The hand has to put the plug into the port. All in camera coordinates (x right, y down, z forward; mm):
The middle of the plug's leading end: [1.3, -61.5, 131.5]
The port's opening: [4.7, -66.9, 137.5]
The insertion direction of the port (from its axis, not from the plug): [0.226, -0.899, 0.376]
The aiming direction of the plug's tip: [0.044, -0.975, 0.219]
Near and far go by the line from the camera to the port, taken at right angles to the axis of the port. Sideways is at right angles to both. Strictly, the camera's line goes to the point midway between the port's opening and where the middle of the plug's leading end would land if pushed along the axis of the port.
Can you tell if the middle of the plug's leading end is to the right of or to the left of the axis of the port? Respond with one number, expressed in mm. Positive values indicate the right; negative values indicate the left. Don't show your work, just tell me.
-2.3

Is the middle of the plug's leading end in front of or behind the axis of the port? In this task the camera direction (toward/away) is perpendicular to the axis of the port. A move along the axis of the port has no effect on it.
In front

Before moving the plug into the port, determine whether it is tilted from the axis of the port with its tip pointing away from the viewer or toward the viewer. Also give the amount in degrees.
Toward, 8 degrees

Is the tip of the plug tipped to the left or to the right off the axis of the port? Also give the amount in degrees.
Left, 12 degrees
